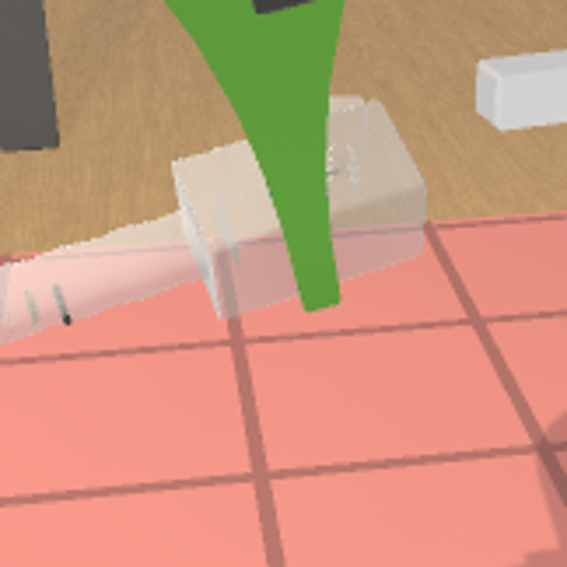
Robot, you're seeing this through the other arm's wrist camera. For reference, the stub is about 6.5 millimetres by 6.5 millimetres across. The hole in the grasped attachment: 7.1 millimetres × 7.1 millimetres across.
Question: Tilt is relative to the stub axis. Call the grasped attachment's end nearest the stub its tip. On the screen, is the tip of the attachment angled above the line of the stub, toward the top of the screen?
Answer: Yes
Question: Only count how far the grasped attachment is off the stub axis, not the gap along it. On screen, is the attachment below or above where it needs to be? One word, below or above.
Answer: below
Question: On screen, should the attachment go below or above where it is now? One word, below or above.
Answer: above
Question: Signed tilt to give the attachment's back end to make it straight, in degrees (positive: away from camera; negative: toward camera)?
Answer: -3°
